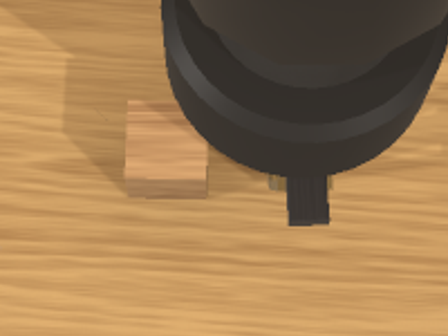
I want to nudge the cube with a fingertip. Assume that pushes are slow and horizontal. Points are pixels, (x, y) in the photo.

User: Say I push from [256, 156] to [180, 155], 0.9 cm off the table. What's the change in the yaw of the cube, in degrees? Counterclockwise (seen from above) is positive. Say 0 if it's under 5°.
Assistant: 0
